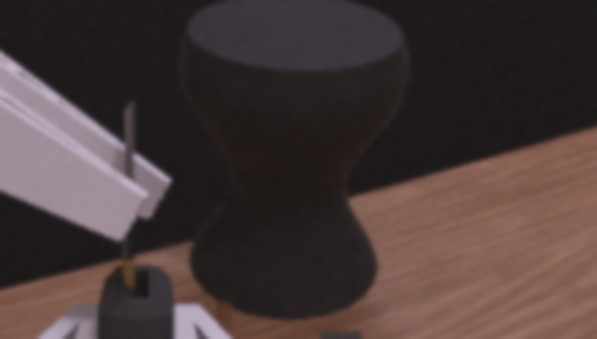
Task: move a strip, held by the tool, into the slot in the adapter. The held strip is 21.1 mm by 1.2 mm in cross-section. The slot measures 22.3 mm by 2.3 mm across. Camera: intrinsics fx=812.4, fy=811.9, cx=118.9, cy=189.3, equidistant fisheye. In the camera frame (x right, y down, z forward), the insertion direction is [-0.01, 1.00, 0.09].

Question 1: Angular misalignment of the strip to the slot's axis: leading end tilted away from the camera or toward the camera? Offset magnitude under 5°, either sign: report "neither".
neither
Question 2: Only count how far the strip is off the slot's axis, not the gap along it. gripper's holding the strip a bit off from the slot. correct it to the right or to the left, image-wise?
to the right
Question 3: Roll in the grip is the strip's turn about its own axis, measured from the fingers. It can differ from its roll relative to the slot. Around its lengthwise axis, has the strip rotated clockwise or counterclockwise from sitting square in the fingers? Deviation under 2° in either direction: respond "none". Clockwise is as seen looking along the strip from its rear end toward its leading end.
counterclockwise
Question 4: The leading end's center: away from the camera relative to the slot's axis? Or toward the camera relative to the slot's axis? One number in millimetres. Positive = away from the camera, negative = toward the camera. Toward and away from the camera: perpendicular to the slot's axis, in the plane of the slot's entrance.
0.2
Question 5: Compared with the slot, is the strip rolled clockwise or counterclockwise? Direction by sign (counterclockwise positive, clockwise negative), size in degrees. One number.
3
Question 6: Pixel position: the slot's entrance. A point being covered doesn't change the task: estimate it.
(140,282)
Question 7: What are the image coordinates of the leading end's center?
(127,276)
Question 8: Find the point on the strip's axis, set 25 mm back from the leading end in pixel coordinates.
(129,124)
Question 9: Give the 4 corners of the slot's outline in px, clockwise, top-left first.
(134,269), (147,269), (147,297), (131,297)
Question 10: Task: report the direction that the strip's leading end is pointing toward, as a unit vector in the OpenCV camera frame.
[-0.01, 1.00, 0.03]
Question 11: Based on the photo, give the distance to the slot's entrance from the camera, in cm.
13.4 cm
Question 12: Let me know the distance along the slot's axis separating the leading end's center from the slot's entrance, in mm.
0.8 mm
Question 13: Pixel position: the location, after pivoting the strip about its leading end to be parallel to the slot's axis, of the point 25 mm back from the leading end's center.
(128,124)
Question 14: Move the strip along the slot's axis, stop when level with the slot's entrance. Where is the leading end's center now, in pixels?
(127,281)
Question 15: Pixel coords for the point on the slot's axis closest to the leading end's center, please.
(140,277)
